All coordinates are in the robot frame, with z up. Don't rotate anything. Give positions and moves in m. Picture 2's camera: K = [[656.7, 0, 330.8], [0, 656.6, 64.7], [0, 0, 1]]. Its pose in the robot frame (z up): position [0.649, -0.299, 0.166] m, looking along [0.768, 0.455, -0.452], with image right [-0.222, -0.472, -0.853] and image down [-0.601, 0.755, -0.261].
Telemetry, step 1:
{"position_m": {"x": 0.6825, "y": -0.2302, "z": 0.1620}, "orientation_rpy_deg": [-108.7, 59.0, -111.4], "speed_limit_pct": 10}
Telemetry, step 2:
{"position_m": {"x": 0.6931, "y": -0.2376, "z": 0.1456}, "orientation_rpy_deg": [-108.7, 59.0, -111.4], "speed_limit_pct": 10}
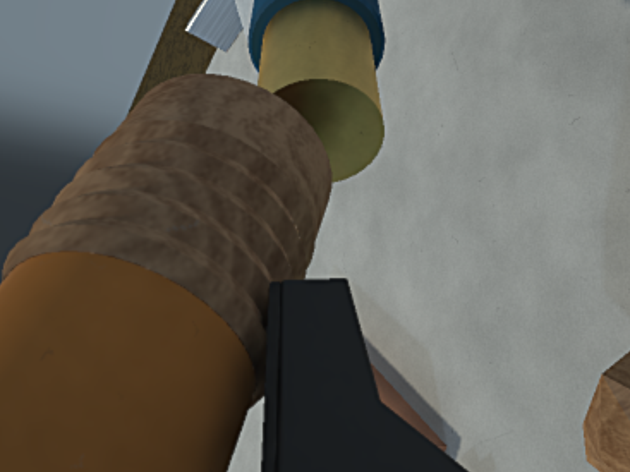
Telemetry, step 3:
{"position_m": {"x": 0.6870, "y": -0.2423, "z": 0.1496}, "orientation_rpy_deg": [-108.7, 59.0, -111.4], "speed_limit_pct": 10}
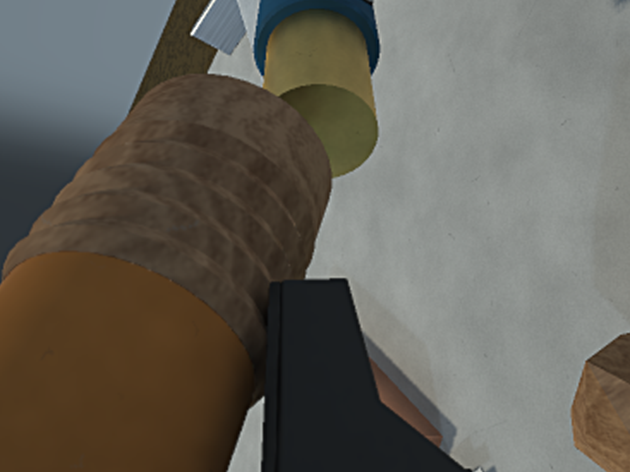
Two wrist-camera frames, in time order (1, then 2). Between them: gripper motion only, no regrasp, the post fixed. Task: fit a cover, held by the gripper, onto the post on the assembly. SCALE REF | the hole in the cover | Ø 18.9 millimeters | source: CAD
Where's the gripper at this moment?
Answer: {"x": 0.6870, "y": -0.2423, "z": 0.1496}
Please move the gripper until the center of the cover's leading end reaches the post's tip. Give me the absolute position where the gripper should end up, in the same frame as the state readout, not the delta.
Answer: {"x": 0.6949, "y": -0.2441, "z": 0.1355}
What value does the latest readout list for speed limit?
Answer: 10%
